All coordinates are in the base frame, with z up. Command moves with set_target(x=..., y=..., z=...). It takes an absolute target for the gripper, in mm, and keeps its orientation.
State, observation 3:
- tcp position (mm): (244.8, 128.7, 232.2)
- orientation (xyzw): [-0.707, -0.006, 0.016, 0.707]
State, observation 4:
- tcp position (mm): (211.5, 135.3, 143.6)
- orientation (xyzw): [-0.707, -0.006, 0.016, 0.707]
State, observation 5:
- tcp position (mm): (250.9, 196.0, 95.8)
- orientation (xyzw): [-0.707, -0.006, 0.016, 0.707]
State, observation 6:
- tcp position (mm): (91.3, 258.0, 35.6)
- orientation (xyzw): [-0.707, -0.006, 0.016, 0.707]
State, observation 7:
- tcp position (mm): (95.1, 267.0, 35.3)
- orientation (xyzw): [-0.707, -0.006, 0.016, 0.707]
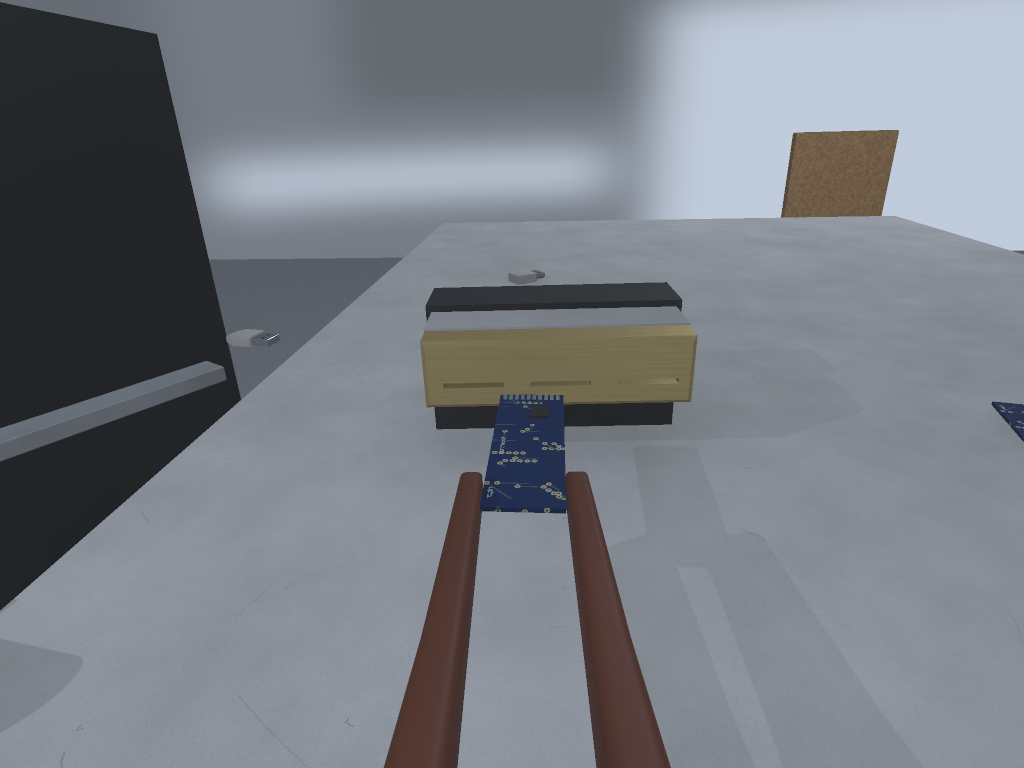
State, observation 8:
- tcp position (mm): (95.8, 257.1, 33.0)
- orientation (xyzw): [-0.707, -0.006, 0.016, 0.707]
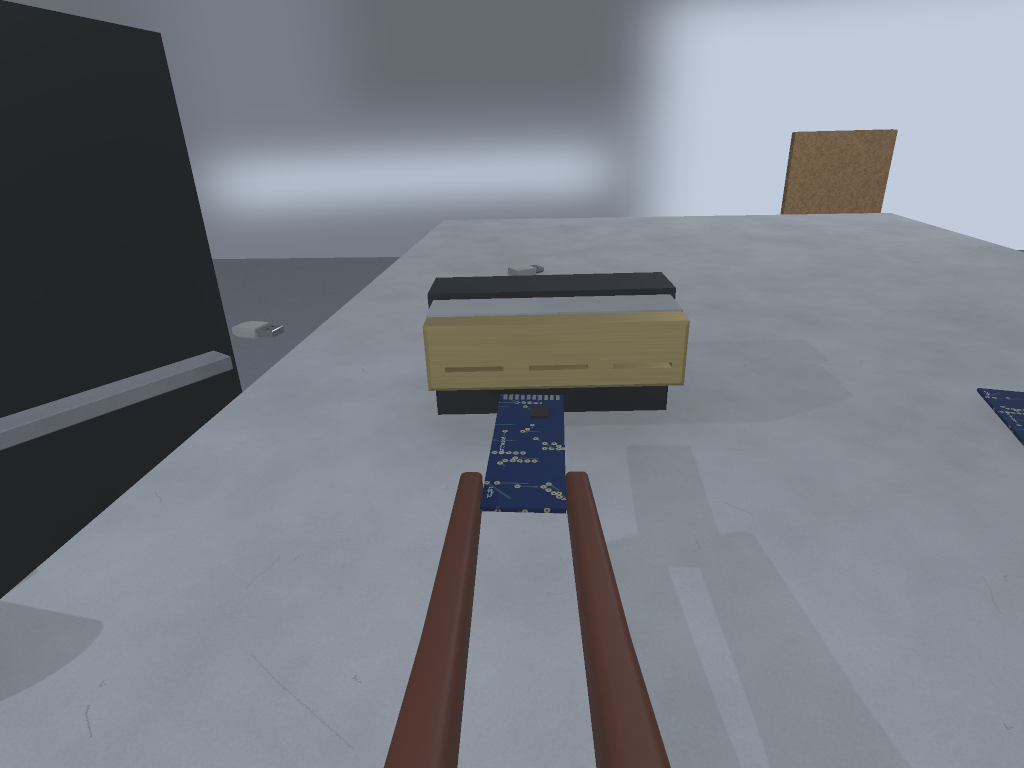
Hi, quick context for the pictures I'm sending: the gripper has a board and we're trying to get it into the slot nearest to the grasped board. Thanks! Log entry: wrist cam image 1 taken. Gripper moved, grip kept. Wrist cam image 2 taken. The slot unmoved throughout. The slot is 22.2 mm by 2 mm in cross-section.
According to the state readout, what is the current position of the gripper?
(95.8, 257.1, 33.0)

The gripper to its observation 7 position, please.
set_target(x=95.1, y=267.0, z=35.3)
